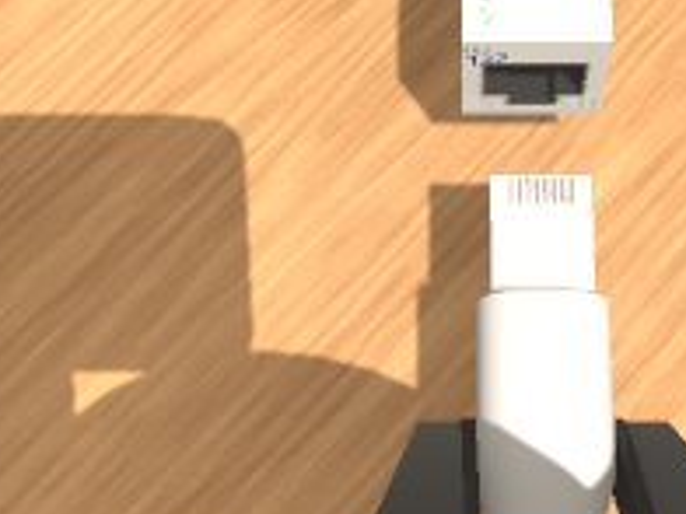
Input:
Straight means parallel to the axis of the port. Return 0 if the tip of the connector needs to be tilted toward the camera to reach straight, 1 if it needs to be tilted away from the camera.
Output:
1
